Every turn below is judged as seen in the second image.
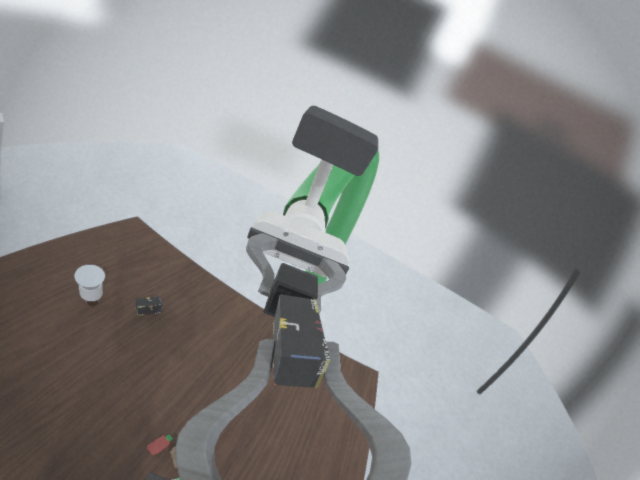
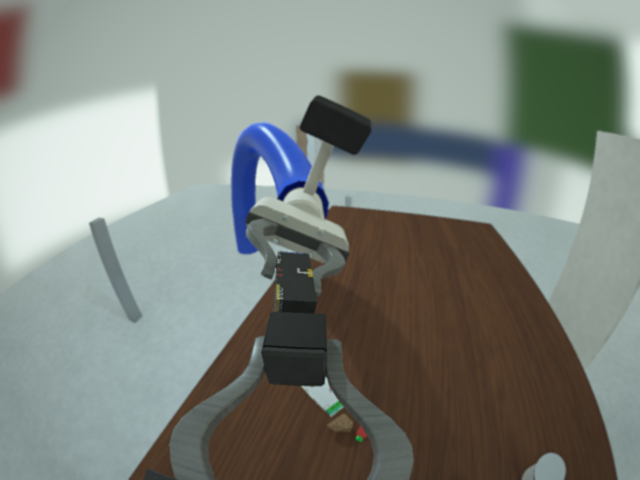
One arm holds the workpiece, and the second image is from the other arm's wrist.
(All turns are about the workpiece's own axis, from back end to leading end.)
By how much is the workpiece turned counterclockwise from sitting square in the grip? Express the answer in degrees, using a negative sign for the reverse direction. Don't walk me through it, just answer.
14.4
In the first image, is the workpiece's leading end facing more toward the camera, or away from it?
Away
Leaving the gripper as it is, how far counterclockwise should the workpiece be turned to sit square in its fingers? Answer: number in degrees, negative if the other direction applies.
-14.4
